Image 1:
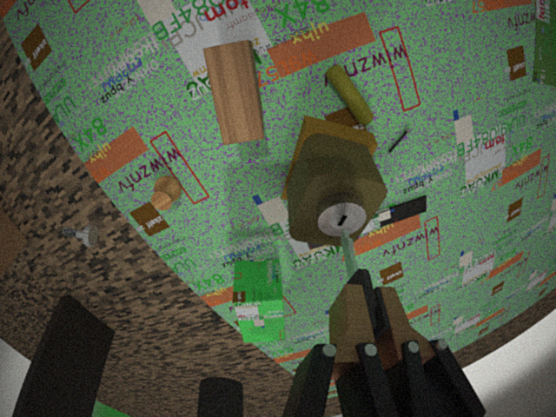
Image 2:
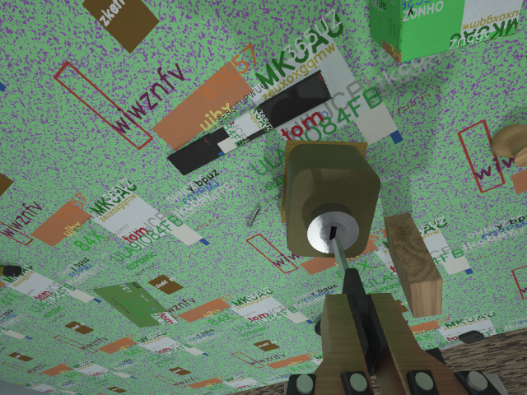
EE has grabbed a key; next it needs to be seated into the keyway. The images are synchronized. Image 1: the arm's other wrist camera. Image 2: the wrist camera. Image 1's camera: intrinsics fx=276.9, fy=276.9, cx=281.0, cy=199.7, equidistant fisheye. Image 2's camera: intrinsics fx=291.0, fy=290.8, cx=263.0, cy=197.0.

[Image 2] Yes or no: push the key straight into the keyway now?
No. Turn the key 2.4 deg clockwise, as seen from its tail end. Then slide it straight in.

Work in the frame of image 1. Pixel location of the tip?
[344, 229]

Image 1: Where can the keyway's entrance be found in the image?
[342, 220]

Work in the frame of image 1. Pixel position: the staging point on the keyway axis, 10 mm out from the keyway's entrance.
[345, 234]

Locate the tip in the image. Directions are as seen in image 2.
[335, 240]

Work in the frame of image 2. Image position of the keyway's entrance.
[333, 233]

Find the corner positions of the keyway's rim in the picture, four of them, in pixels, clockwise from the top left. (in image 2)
[331, 226], [336, 226], [334, 239], [329, 239]

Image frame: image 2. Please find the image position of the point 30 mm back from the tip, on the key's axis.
[347, 283]

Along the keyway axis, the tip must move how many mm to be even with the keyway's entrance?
6.8 mm

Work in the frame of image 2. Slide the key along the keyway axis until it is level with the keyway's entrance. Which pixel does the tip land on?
[332, 233]

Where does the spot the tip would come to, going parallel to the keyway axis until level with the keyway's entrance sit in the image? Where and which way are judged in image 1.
[342, 220]
